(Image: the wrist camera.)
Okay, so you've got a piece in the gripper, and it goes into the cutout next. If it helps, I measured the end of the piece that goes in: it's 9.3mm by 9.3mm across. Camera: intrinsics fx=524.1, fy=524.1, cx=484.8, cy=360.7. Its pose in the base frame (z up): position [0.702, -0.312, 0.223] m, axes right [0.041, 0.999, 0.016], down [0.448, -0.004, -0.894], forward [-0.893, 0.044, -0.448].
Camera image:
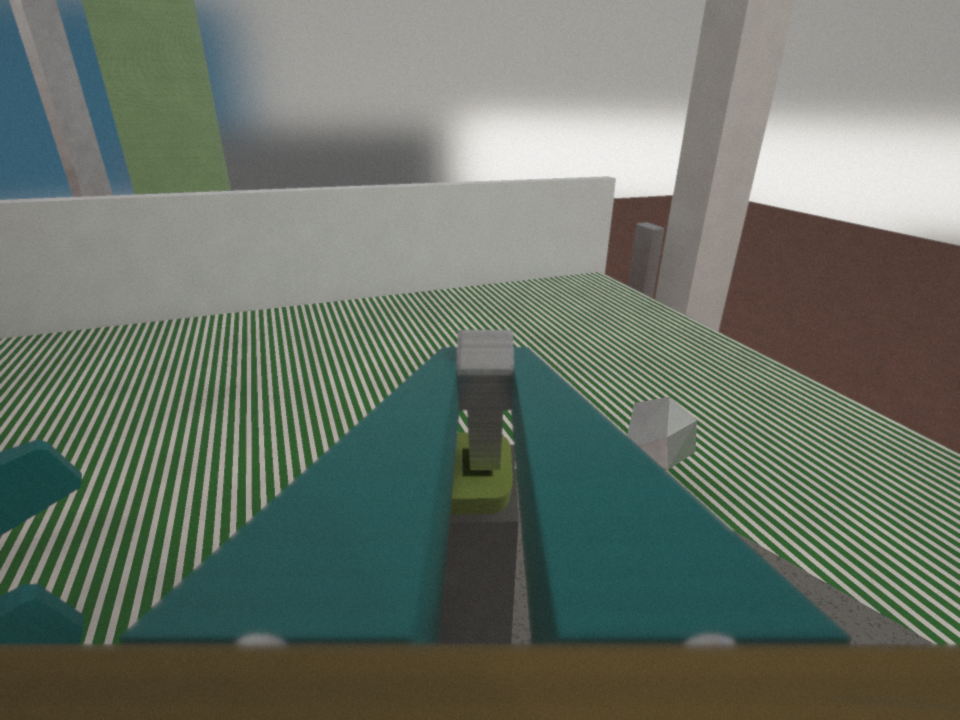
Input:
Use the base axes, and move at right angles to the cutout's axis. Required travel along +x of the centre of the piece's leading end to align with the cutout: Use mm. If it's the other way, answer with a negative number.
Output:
-0.1
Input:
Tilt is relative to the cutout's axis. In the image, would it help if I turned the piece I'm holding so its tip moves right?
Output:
No
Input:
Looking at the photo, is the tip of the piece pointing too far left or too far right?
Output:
It's pointing too far right.
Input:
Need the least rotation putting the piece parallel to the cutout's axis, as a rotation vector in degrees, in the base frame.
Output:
[-2, 2, 1]
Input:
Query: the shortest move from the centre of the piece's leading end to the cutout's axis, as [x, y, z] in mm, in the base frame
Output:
[-0.1, -2.5, 0.0]
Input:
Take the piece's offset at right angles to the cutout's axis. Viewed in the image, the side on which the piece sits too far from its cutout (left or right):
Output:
Right
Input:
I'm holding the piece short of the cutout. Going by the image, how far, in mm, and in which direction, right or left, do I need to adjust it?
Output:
2.5 mm, left
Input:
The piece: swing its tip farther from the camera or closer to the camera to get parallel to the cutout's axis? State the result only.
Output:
farther
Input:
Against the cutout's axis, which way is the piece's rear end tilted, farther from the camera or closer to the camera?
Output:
farther
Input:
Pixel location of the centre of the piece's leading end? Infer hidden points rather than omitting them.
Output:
[485, 456]
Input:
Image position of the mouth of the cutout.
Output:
[477, 461]
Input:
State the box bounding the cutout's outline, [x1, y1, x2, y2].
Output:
[462, 448, 492, 476]
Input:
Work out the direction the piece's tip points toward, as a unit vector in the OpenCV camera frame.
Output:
[0.00, 0.58, 0.81]
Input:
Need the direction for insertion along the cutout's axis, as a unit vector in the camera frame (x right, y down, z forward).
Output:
[-0.03, 0.55, 0.83]
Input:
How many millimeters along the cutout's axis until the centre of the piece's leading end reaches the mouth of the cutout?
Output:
4.5 mm
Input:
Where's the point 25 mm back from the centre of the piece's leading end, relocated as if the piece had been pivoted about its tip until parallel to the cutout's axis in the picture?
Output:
[488, 420]
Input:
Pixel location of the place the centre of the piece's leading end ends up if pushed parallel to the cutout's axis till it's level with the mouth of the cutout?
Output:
[484, 462]
